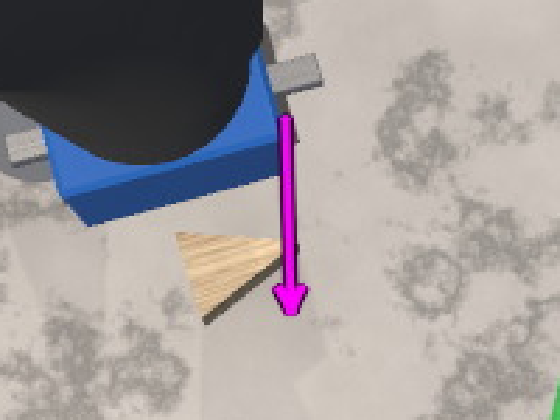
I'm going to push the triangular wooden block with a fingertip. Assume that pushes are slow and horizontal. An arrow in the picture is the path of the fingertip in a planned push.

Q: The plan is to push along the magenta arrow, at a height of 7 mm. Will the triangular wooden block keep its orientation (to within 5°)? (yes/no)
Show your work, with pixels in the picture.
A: The push goes from (285, 118) to (290, 310).
In the picture, it goes mostly down.
The center of mass is at (227, 269).
The push's line passes right of the center of mass.
Pushing down, right of the center of mass, turns it clockwise.
Answer: no
